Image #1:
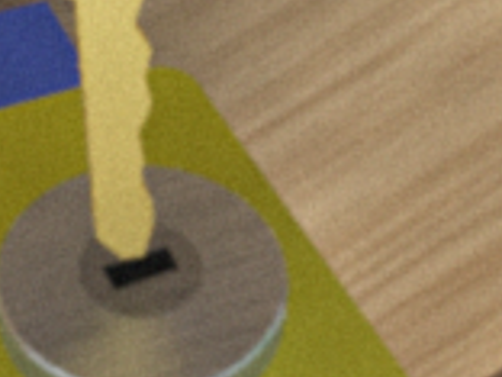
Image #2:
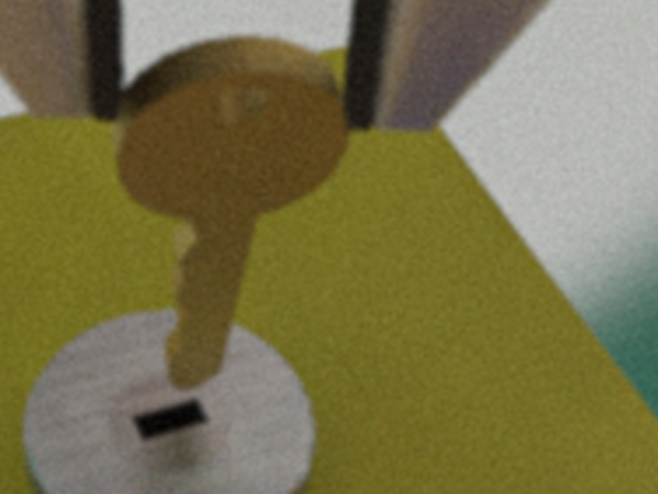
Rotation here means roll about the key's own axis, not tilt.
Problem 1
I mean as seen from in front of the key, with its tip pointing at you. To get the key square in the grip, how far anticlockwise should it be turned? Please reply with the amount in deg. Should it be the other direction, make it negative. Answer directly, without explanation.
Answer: 11.0
